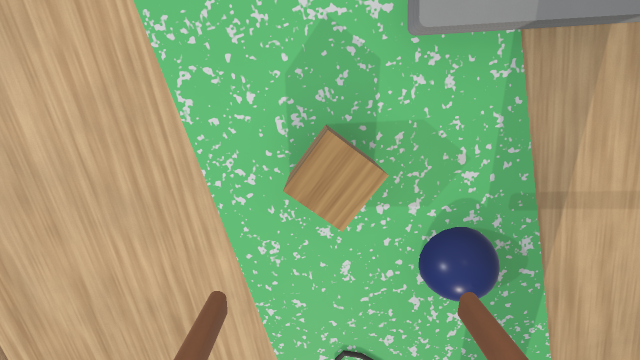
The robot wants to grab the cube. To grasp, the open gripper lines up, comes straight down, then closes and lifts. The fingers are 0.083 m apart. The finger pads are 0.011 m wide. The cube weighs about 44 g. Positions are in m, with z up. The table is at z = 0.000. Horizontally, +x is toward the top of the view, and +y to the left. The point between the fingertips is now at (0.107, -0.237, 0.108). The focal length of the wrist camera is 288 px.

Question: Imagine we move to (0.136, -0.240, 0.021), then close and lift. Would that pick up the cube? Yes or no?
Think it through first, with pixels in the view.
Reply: Open fingertips: (270, 169) and (403, 170)
Their height above the table: 0.021 m
Way in: clear.
The fingers overlap it by 0.021 m from their tips.
Width at the pads: 0.055 m
Once gripped, the pads press on it about 10° from head-on.
Weight: about 44 g
Center of mass: (333, 174), 0.004 m horizontally from the middle of where it's gripped
The pads can hold that.
Answer: Yes
